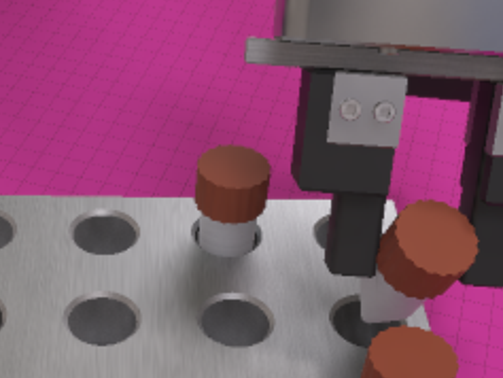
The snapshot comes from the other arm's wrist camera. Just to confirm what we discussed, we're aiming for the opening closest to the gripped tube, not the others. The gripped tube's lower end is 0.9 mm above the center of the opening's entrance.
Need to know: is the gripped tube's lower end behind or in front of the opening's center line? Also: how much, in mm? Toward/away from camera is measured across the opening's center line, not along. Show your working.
Tip at x=368, y=316, opening at x=368, y=320
Gap along the axis ≈ 0.9 mm
Pushed straight in, it lands at x=367, y=318
Its miss has a component of 1.8 px away from the viewer
Scale that way ≈ 2.37 px/mm
Offset = 1.8 / 2.37 = 0.8 mm
Answer: Behind, 0.8 mm
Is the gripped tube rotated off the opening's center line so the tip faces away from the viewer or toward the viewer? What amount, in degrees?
Away, 16 degrees
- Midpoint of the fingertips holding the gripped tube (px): x=412, y=274
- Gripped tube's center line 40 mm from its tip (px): x=427, y=247
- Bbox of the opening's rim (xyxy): [333, 297, 402, 345]
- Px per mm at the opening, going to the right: 3.6
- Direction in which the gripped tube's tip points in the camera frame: [-0.18, 0.39, 0.90]
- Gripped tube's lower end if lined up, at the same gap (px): x=368, y=318
